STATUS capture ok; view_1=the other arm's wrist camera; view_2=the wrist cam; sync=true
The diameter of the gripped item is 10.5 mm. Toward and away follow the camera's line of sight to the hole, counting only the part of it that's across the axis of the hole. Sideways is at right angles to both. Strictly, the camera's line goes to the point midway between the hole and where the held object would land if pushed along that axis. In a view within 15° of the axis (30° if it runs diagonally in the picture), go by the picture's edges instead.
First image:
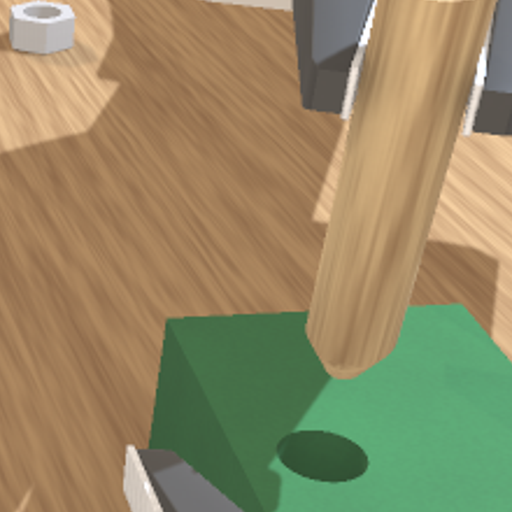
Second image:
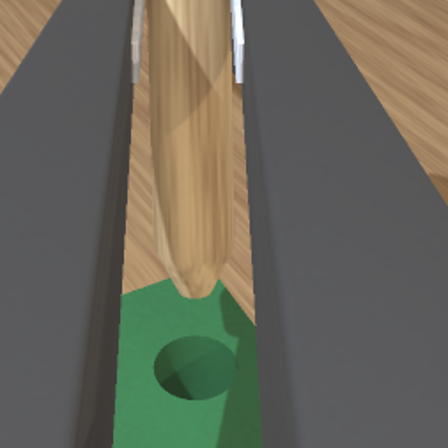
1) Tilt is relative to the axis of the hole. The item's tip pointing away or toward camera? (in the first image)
away
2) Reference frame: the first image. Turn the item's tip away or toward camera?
toward
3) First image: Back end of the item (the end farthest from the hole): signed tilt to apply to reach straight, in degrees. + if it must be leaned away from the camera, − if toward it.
17°
